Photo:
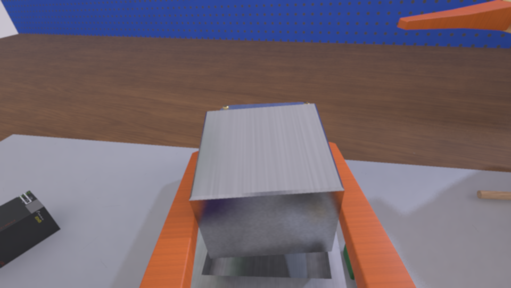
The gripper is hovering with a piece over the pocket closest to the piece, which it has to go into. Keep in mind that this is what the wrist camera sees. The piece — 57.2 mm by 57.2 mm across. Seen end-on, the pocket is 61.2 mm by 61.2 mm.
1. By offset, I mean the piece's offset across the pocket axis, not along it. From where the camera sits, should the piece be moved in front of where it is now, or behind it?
in front

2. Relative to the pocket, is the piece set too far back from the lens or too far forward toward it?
Too far back from the lens, 4.2 mm.

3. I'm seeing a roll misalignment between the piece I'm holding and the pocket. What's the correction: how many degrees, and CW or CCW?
6° CW

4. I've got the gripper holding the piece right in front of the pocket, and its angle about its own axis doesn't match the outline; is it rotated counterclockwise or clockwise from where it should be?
It's rotated 6° counterclockwise from where it should be.

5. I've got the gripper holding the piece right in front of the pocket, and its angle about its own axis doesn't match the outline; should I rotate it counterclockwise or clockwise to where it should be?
Rotate it 6° clockwise.

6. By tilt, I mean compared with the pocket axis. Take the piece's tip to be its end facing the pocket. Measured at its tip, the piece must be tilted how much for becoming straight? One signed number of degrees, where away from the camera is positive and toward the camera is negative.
-7°

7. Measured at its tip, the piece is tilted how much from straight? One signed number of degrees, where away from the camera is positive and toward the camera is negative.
+7°

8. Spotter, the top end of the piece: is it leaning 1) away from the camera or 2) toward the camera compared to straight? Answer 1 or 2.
2
